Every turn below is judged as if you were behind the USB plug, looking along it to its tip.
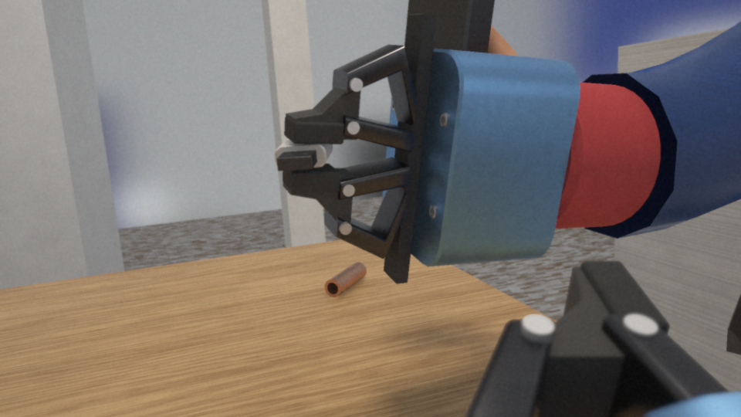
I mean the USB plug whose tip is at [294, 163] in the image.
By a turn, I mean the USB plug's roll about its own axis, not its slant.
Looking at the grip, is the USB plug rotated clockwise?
yes
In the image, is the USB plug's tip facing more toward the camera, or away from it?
toward
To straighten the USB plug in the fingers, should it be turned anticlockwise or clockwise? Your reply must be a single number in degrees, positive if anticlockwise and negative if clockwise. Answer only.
9
